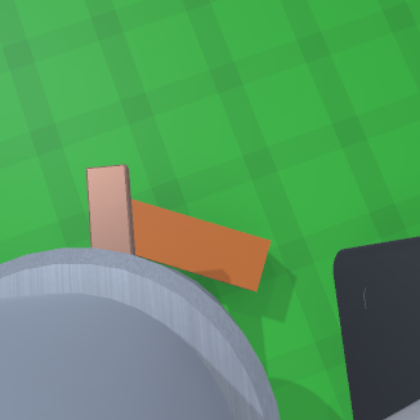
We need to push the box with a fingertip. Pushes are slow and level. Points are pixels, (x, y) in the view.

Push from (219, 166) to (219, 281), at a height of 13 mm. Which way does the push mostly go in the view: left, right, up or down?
down

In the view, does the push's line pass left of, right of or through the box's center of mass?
Right of it

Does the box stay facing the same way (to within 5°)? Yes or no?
No
